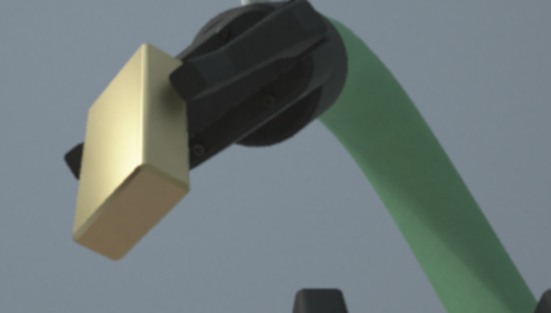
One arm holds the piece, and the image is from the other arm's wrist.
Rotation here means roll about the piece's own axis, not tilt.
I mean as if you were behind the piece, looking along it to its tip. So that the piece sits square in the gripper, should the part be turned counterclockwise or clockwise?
Counterclockwise

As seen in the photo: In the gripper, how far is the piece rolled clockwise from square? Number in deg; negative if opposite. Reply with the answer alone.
-11

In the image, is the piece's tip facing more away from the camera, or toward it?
Toward

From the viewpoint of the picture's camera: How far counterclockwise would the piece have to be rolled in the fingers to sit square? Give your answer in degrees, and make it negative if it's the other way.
-11
